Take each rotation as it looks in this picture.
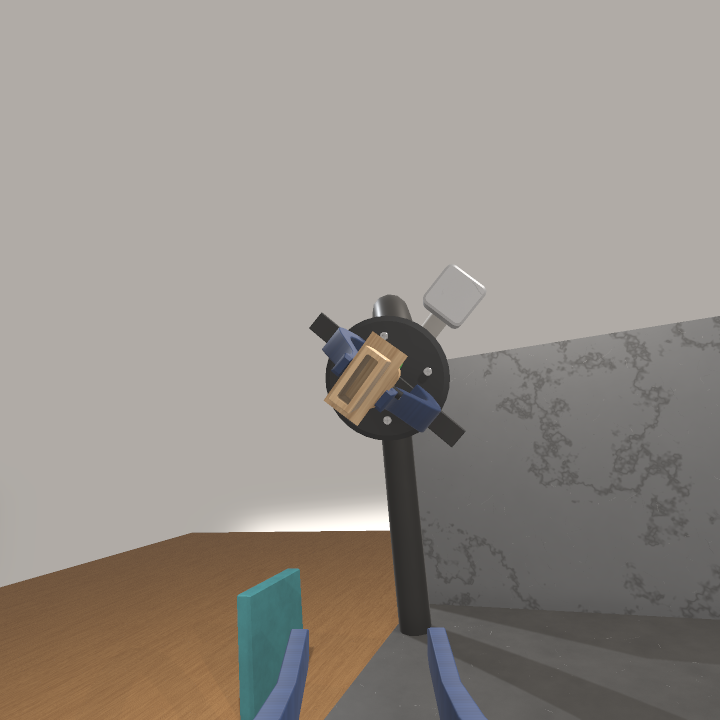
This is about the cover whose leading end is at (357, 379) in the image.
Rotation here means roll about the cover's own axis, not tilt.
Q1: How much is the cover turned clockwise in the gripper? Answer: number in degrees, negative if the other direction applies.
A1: -4
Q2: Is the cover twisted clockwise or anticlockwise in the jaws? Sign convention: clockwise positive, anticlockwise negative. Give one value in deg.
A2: -4
